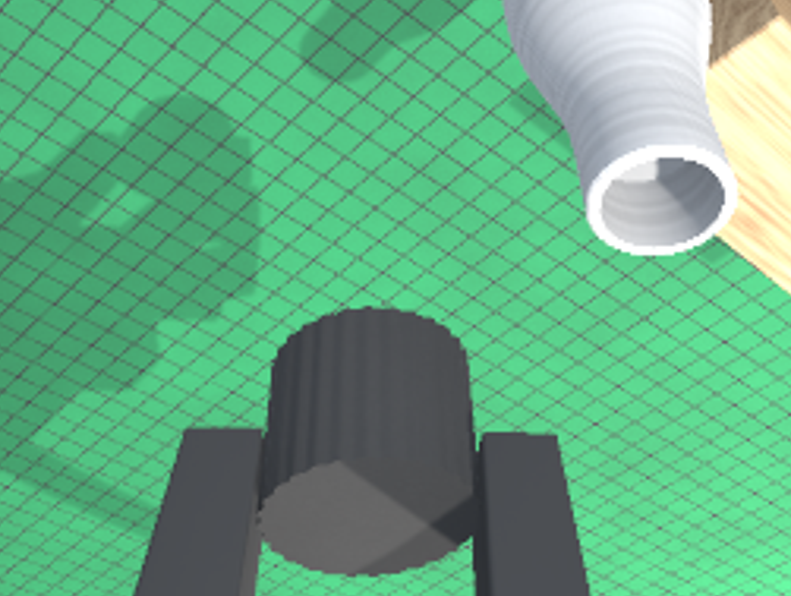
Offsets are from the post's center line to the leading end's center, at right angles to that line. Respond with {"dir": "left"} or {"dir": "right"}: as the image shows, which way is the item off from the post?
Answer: {"dir": "left"}

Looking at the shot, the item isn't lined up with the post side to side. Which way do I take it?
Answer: Right

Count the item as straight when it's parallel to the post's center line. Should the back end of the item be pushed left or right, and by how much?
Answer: Left, 2°

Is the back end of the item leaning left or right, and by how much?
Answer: Right, 2°

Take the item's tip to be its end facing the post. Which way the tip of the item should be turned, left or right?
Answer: It should be turned to the right.

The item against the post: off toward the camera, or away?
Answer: away

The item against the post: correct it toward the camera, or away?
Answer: toward the camera

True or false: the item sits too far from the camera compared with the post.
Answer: True
